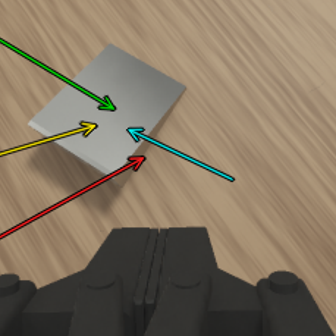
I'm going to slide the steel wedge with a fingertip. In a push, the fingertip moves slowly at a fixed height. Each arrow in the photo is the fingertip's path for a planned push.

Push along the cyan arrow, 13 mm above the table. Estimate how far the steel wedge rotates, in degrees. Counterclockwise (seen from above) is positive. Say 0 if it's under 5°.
0
